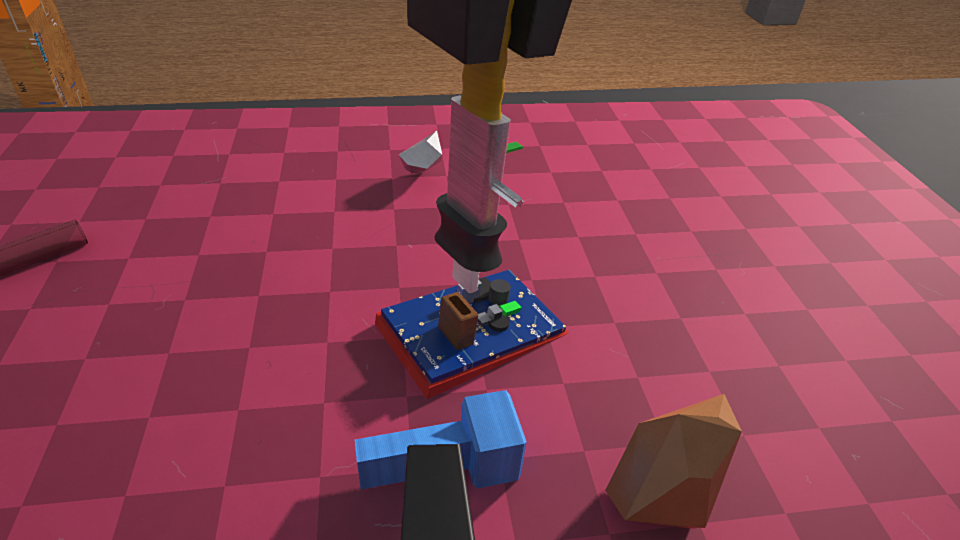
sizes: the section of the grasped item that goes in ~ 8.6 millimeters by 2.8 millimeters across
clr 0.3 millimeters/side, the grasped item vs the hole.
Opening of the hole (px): (459, 305)
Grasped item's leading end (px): (464, 283)
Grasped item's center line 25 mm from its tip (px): (471, 202)
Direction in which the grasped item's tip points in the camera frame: [-0.08, 0.79, 0.60]
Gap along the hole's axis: 21.2 mm
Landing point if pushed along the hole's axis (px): (456, 340)
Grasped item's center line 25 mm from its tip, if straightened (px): (476, 203)

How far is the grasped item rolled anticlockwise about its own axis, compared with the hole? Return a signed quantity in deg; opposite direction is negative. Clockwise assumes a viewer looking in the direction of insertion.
2.9

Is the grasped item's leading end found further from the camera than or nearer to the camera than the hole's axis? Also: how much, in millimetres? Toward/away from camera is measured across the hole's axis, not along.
Nearer, 15.5 mm

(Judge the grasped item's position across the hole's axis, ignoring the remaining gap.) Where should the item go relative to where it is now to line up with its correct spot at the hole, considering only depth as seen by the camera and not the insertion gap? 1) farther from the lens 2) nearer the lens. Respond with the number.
1

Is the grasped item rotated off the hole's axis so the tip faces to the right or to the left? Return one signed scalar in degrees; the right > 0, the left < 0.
2.4

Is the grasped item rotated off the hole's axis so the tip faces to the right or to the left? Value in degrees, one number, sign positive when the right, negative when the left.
2.4
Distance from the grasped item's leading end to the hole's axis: 15.5 mm
